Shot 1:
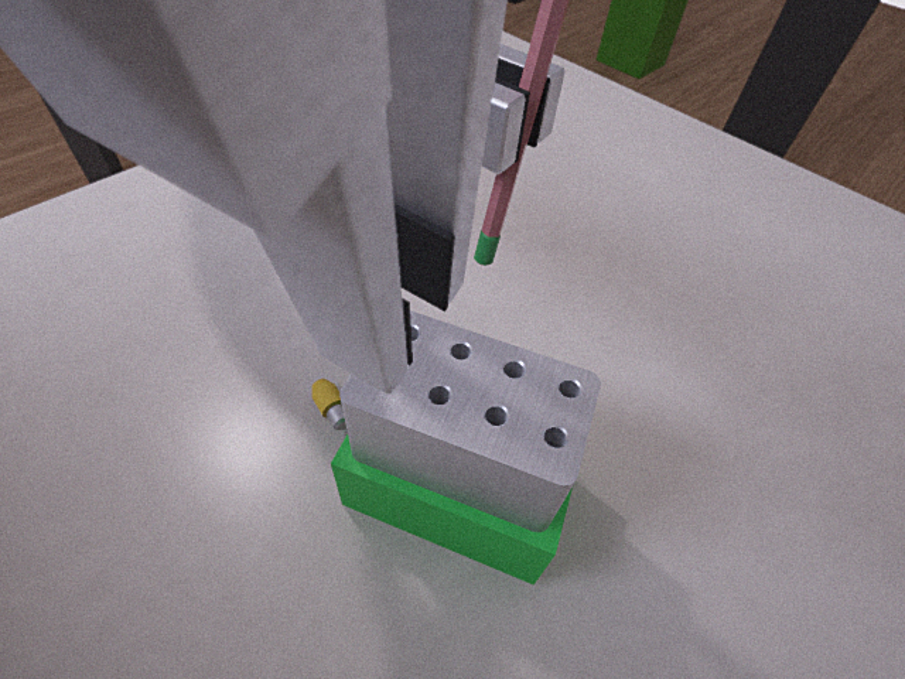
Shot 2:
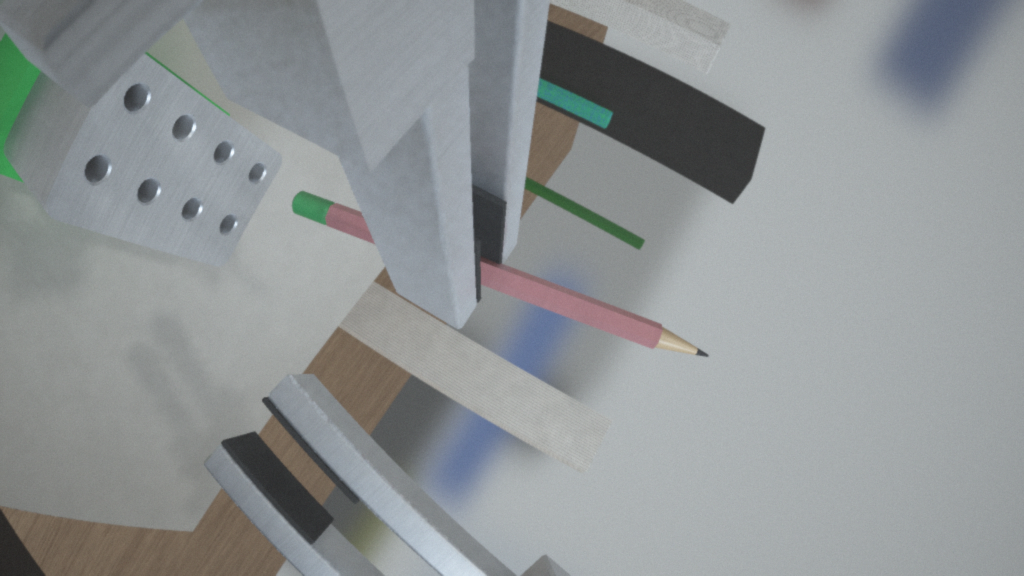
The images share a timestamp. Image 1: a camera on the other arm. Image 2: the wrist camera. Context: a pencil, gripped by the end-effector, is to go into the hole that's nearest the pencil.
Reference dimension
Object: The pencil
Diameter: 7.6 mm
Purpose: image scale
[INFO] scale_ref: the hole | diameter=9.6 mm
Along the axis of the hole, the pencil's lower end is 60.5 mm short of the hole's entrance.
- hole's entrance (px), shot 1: [460, 350]
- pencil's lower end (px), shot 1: [483, 261]
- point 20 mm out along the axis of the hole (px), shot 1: [463, 323]
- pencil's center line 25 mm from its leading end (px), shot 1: [499, 203]
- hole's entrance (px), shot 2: [184, 128]
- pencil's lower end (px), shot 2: [296, 201]
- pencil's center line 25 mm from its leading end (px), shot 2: [364, 226]
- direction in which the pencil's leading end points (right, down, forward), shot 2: [-0.93, -0.35, 0.05]
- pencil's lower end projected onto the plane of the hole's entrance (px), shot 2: [190, 136]
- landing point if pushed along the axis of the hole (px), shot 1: [469, 355]
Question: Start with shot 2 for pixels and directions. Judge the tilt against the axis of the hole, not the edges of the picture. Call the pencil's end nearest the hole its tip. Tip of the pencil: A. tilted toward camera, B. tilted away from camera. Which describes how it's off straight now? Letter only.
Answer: A
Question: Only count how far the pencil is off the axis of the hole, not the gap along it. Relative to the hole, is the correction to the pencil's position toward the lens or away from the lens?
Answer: Toward the lens
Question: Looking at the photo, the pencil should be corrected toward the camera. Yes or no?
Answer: Yes
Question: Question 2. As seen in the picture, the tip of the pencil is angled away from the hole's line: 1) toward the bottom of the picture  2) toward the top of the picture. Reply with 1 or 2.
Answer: 1
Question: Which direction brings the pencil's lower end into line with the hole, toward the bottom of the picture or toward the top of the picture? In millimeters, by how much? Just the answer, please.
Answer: up, 1 mm
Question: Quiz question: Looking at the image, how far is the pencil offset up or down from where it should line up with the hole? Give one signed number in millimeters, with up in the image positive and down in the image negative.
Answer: -1 mm
